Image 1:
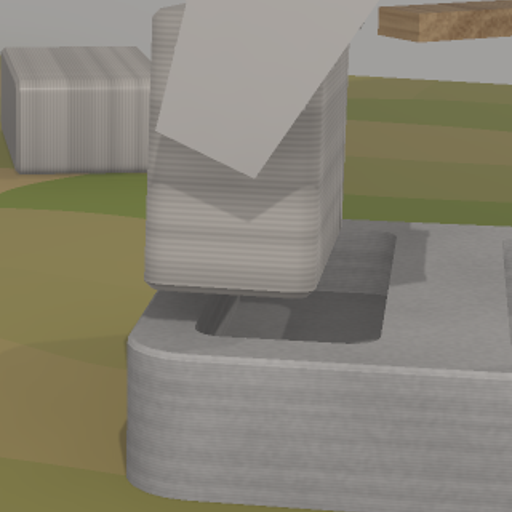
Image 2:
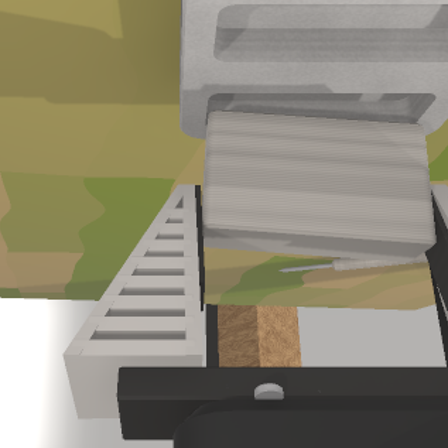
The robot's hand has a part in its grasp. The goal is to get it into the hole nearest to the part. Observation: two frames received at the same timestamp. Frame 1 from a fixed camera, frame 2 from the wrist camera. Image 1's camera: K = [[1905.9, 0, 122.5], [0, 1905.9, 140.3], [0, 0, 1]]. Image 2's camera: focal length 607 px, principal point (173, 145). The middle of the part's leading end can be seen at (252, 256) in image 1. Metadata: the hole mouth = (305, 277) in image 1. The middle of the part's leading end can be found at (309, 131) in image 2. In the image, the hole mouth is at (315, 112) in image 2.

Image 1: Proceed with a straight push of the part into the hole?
Not yet. Swing the part's tail end 4° closer to the camera, pivoting on its leading end. Shift the part 6.4 mm right and 0.9 mm closer to the camera. Then push it straight in.
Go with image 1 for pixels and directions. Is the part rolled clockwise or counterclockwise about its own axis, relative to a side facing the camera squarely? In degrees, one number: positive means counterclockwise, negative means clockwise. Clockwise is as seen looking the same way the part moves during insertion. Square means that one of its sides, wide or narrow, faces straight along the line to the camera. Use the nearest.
-6
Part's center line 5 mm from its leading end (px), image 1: (253, 215)
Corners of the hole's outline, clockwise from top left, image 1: (247, 224), (397, 231), (379, 345), (190, 334)
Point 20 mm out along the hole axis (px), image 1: (309, 112)
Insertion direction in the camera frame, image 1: [-0.01, 0.98, 0.18]
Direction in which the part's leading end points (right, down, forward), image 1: [-0.03, 0.99, 0.10]
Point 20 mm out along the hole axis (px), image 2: (323, 188)
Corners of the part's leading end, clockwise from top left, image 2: (212, 109), (422, 123), (399, 151), (208, 138)
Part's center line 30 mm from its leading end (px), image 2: (311, 244)
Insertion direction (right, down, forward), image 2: [0.00, -0.91, 0.41]
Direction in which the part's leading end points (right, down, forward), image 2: [0.08, -0.91, 0.41]
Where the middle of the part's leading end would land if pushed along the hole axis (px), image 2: (309, 123)
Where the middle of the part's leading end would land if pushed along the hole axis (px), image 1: (251, 274)
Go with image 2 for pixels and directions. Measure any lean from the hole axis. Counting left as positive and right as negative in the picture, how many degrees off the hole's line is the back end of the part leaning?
4°
